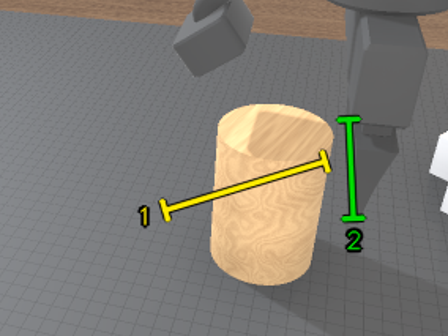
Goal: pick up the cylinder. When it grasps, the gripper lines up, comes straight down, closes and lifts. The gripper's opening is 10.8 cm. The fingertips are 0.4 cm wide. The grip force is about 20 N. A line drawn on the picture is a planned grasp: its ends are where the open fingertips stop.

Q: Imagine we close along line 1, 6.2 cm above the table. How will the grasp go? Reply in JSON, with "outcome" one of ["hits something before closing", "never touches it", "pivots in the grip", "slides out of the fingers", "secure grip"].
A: {"outcome": "secure grip"}
